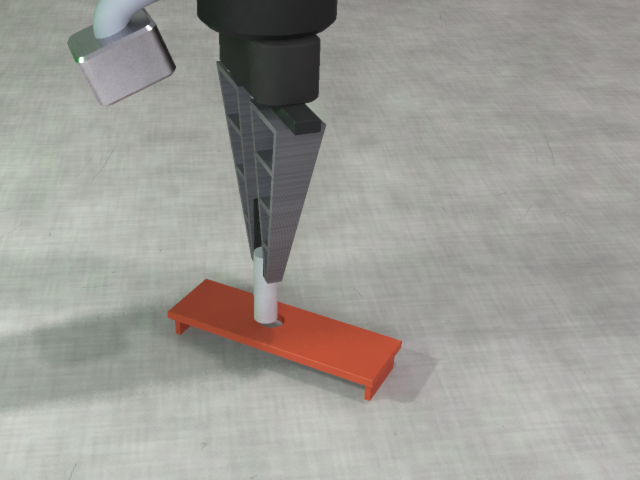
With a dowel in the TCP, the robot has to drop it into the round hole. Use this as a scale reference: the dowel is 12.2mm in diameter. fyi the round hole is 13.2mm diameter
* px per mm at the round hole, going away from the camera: 1.1
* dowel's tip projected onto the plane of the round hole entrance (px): (265, 318)
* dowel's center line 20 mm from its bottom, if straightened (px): (265, 284)
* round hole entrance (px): (271, 319)
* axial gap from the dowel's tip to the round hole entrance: 1 mm
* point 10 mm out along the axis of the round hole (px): (271, 303)
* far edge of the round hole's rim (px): (271, 312)
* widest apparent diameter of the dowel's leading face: 23 px
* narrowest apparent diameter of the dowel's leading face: 13 px
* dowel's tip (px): (265, 316)
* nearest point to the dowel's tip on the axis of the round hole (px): (271, 317)
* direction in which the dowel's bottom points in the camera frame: [-0.03, 0.86, 0.51]
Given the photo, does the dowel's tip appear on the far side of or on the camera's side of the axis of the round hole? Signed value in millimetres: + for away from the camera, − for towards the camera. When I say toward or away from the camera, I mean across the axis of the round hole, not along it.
1
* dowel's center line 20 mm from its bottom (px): (265, 284)
